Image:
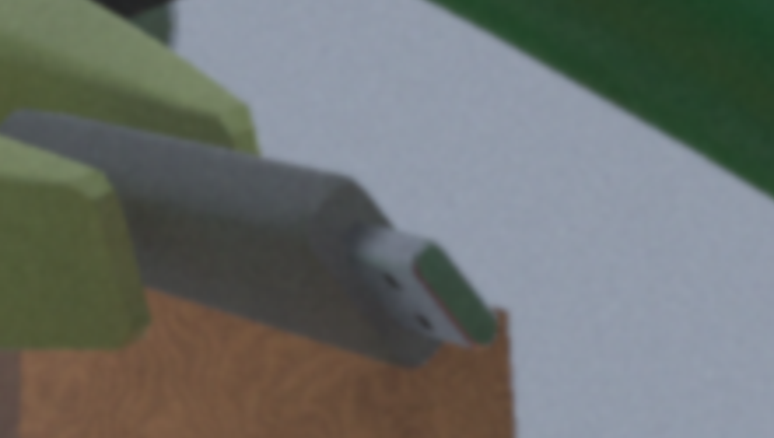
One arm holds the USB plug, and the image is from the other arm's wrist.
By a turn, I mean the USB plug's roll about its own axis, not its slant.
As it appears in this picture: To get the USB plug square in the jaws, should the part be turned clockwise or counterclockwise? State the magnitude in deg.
25.2 deg clockwise
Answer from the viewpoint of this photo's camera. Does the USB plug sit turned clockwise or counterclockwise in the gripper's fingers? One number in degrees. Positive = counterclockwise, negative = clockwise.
+25.2
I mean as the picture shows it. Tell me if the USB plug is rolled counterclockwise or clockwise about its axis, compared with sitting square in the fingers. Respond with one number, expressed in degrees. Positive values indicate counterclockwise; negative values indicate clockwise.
+25.2
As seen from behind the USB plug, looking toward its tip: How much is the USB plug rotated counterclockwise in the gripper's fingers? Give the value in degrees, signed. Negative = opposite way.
-25.2
